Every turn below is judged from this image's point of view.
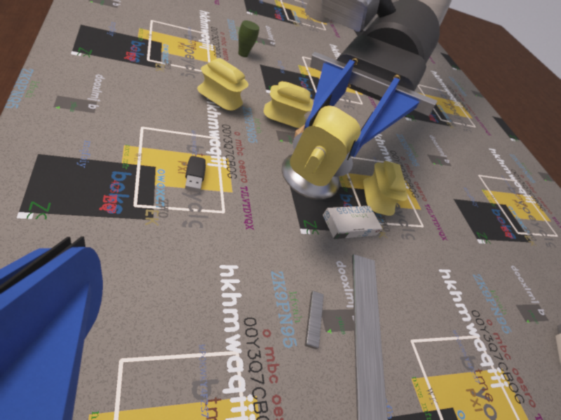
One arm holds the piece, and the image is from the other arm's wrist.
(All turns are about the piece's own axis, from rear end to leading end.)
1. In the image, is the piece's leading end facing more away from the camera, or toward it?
toward
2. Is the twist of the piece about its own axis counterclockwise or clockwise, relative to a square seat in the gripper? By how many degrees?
11 degrees clockwise
